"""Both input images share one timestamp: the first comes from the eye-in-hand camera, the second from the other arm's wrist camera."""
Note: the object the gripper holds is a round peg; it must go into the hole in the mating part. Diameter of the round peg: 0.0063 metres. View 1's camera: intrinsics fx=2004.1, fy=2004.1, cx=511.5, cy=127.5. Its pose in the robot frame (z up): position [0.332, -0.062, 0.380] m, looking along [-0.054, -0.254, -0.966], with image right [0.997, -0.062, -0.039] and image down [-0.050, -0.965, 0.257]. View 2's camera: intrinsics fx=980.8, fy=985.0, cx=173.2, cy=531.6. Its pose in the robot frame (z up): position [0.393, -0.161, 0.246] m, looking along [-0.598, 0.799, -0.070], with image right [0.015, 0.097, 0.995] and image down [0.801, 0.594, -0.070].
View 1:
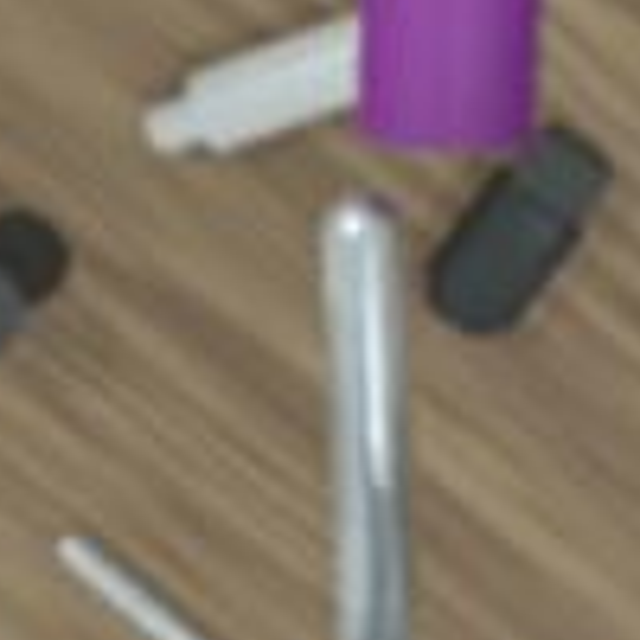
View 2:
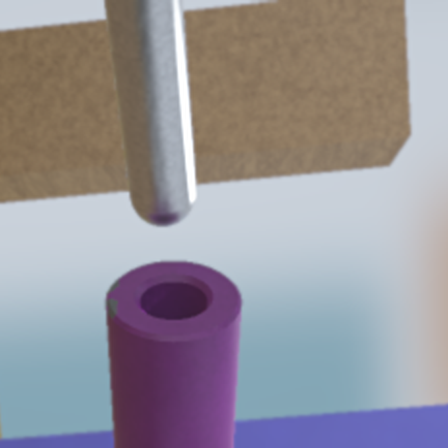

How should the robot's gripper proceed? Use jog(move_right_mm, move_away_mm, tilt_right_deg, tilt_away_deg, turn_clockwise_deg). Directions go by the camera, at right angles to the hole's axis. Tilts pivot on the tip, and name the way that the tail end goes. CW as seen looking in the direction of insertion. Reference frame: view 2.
jog(0.7, -5.9, 5, 3, 0)
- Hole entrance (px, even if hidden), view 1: (445, 136)
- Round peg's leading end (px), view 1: (362, 191)
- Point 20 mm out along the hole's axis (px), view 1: (436, 405)
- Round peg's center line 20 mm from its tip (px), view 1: (372, 448)
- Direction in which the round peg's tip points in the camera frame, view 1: [-0.02, -0.97, -0.24]
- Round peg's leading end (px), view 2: (165, 220)
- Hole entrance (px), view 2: (173, 296)
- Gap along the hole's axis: 4.5 mm
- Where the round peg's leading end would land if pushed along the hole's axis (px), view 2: (165, 261)
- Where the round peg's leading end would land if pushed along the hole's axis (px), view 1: (364, 130)
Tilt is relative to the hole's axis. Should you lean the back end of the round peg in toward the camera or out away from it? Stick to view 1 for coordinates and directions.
toward
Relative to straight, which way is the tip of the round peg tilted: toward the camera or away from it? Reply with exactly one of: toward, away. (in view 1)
toward
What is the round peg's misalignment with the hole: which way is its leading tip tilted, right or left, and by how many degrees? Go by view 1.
Left, 4 degrees
